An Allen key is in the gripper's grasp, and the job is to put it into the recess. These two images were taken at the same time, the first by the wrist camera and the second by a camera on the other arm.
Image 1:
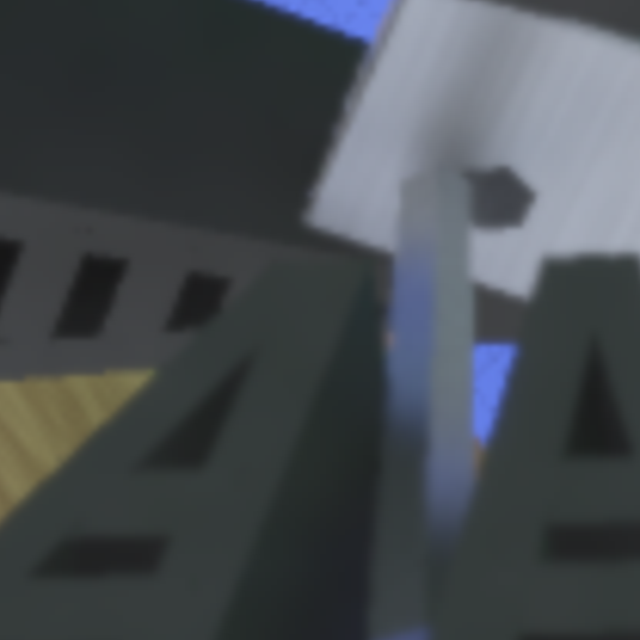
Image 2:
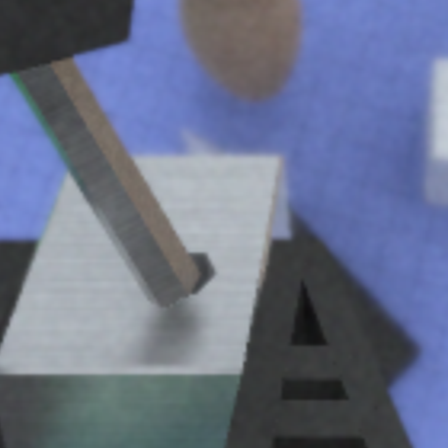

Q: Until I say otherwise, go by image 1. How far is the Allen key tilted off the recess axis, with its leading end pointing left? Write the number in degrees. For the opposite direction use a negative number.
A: 6
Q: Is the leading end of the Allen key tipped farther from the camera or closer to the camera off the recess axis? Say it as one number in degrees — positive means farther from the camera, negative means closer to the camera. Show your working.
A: If it were straight, the Allen key would be seen about 41° from end-on
It's seen about 21° from end-on
Its back end leans 41 - 21 = 20° closer to the camera, so its leading end points farther from the camera
Answer: 20
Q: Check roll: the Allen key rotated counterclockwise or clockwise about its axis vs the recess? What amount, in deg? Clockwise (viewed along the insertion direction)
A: counterclockwise, 16°
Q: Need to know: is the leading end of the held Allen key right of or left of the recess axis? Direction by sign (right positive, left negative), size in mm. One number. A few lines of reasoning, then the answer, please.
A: Leading end at (434, 199), recess at (493, 199)
Gap along the axis ≈ 1.8 mm
Pushed straight in, it lands at (440, 180)
Its miss has a component of 56.3 px left
Scale that way ≈ 15.94 px/mm
Offset = 56.3 / 15.94 = 3.5 mm
Answer: -3.5
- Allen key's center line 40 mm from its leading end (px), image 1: (423, 525)
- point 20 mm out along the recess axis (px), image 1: (428, 435)
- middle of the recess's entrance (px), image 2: (185, 272)
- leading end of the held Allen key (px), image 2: (175, 289)
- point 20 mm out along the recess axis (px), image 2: (162, 98)
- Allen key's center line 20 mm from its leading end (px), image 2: (68, 112)
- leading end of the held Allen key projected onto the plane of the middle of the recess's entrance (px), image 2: (177, 304)
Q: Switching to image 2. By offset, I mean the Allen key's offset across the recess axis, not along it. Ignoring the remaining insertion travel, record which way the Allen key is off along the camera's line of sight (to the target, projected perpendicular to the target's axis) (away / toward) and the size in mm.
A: Toward, 3.4 mm
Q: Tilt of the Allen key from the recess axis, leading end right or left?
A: right
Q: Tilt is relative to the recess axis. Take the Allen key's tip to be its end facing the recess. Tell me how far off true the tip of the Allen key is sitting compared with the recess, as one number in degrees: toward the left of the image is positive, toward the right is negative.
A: -19°
